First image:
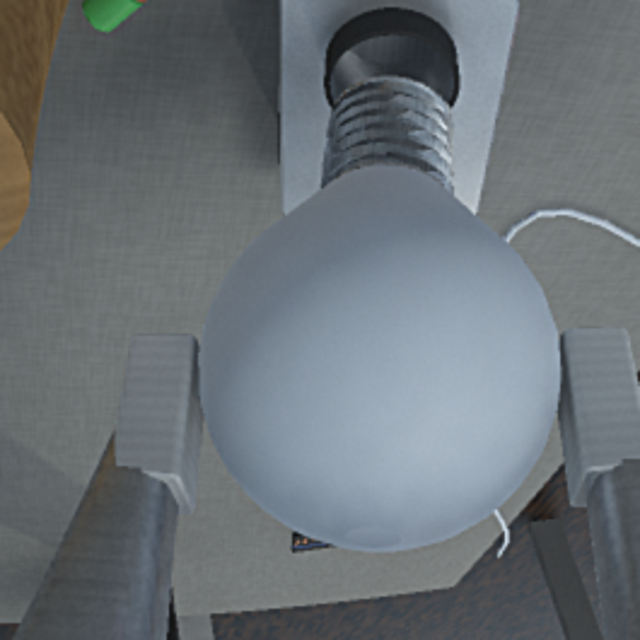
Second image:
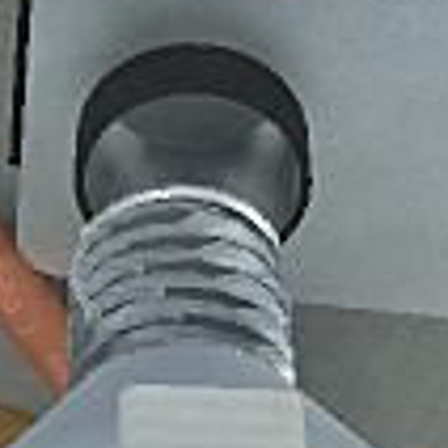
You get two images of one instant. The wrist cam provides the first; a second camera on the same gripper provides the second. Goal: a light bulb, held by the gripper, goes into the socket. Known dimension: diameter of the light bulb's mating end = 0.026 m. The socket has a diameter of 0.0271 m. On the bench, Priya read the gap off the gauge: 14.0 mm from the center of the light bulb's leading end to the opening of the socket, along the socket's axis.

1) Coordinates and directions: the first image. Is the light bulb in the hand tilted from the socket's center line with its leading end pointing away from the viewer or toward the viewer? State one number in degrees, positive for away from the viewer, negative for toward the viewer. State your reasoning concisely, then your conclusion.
Leading end at (390, 121)
50 mm back along its center line: (381, 321)
If it were straight, that would be at (396, 316)
The difference has a component of 4.4 px away from the viewer
At about 3.57 px/mm, that's 4.4 / 3.57 = 1.2 mm
Its back end leans asin(1.2 / 50) = 1° that way, so its leading end points toward the viewer
Answer: -1

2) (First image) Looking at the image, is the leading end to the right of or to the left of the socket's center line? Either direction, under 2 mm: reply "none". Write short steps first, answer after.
Leading end at (390, 121), socket at (392, 85)
Gap along the axis ≈ 14.0 mm
Pushed straight in, it lands at (389, 79)
Its miss has a component of 2.1 px to the left
Scale that way ≈ 4.6 px/mm
Offset = 2.1 / 4.6 = 0.5 mm
Answer: none

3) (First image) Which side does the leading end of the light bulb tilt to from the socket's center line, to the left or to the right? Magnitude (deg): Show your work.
Leading end at (390, 121)
50 mm back along its center line: (381, 321)
If it were straight, that would be at (396, 316)
The difference has a component of 14.8 px to the left
At about 5.97 px/mm, that's 14.8 / 5.97 = 2.5 mm
Its back end leans asin(2.5 / 50) = 3° that way, so its leading end points to the right
Answer: Right, 3 degrees

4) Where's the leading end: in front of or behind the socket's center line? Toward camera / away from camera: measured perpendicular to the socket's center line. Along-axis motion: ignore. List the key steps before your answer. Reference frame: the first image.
The first image: leading end at (390, 121), socket at (392, 85)
The second image: leading end at (178, 261), socket at (193, 186)
Let g be the gap along the axis, d the offset away from the first image's camera, and s the offset to the right in the first image
s ≈ -0.5 mm
In the first image it looks 7.2 mm out along the axis: 0.62 g + 0.79 d = 7.2
In the second image it looks -1.8 mm across the axis (right is positive): 1.0 d + 0.05 s = -1.8
Solving: g = 13.9 mm, d = -1.8 mm
Answer: In front
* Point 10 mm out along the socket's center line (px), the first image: (392, 115)
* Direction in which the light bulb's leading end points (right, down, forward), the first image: [0.01, -0.76, 0.65]
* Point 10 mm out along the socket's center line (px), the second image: (193, 237)
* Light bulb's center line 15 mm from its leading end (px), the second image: (181, 353)
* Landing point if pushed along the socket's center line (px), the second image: (178, 188)
